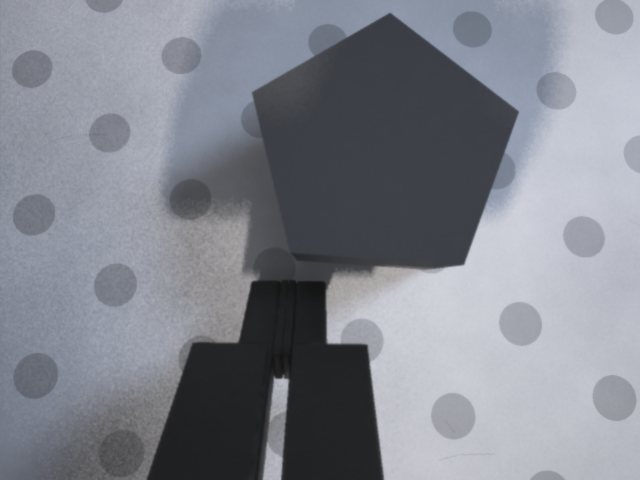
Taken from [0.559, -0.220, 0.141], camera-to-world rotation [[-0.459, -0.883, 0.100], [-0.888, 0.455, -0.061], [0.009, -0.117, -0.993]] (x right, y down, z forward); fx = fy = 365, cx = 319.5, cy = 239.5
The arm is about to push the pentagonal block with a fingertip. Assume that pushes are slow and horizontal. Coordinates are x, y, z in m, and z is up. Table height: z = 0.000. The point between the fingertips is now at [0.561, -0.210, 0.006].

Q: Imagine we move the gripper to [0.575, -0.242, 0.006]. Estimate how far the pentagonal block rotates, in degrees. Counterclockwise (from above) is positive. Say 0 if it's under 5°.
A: 0

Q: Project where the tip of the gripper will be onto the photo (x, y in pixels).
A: [347, 218]

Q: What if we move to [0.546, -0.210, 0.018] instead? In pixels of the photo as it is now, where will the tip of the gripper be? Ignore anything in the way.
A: [307, 333]
